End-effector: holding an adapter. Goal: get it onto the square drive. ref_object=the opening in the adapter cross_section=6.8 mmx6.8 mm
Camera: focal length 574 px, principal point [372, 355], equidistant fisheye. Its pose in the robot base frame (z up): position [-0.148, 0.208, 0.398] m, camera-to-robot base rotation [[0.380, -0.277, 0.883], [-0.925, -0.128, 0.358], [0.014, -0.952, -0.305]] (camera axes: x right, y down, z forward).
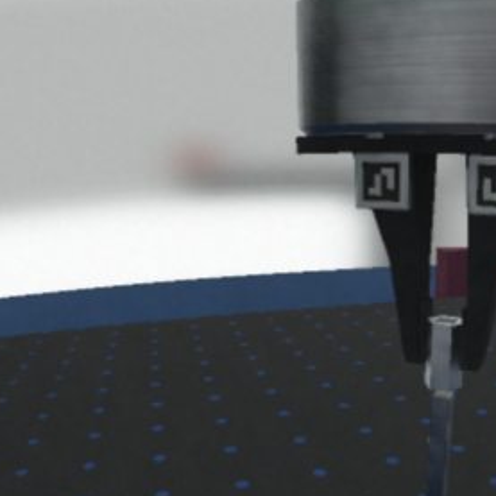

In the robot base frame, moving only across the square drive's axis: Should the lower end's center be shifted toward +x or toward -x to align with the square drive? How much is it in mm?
0 mm
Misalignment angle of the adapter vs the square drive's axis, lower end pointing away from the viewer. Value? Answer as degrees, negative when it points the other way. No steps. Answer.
0.0
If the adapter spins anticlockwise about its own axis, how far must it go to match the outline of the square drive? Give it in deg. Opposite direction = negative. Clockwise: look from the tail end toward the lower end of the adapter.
0.0
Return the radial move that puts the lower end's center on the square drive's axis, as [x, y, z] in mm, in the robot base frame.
[0.0, -0.1, 0.0]
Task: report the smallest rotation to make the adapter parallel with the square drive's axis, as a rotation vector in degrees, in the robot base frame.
[0, 0, 0]
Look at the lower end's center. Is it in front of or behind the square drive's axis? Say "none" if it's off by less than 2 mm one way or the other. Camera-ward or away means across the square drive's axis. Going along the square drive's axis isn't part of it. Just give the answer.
none
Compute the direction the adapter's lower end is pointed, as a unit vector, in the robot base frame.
[0.00, 0.00, -1.00]
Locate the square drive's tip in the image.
[442, 392]
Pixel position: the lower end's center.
[443, 385]
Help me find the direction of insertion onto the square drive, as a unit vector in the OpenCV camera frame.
[-0.01, 0.95, 0.30]
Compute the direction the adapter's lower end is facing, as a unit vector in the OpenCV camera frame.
[-0.01, 0.95, 0.30]
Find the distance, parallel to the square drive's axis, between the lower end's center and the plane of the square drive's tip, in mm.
3 mm
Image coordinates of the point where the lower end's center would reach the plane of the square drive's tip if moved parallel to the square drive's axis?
[442, 392]
